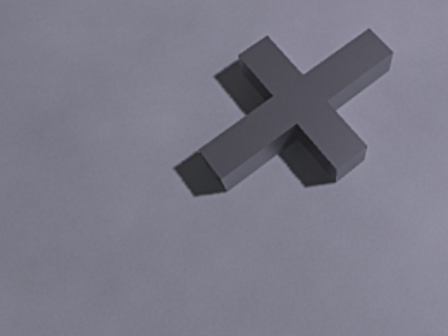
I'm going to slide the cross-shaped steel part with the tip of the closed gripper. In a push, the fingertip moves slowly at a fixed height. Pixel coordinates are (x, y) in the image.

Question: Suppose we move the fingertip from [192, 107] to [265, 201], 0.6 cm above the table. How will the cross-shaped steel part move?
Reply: It slides, and turns counterclockwise by about 45° (seen from above).
